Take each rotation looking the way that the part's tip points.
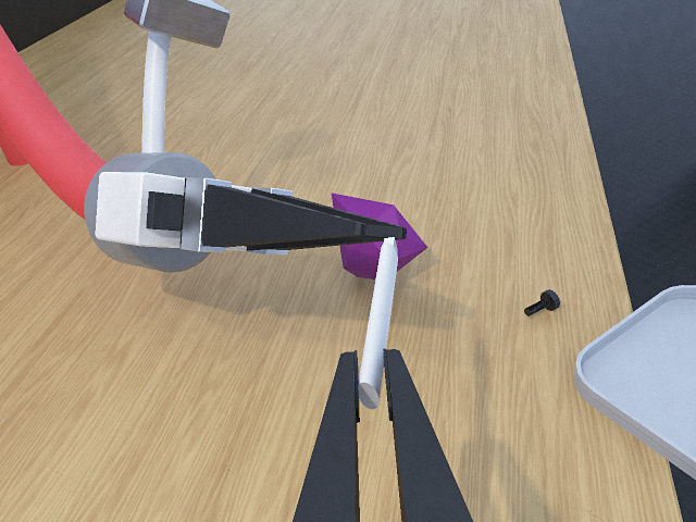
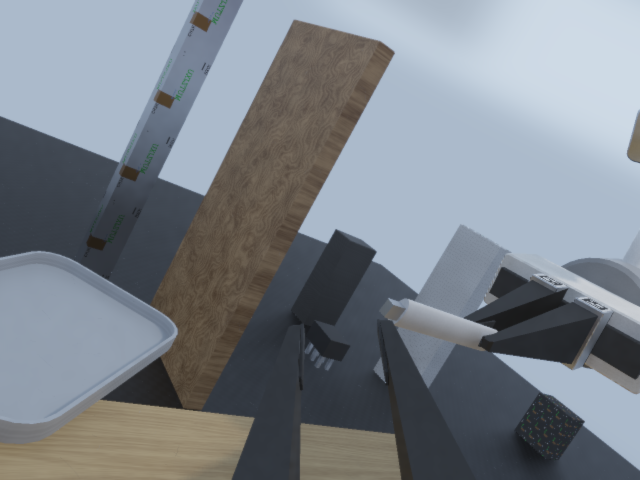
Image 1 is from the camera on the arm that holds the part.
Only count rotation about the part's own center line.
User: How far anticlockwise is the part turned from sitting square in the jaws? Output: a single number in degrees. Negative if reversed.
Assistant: 11

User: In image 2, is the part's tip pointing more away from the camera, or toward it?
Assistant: Toward
